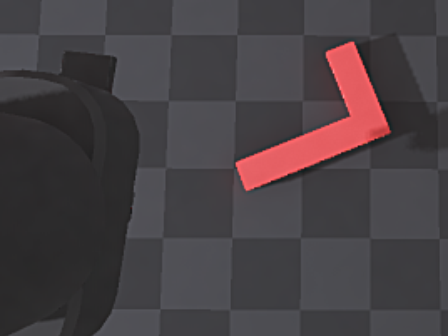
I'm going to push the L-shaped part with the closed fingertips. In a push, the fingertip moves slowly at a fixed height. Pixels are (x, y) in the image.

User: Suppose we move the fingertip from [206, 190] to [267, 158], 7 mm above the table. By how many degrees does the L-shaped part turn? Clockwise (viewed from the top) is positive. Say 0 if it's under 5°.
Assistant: 0
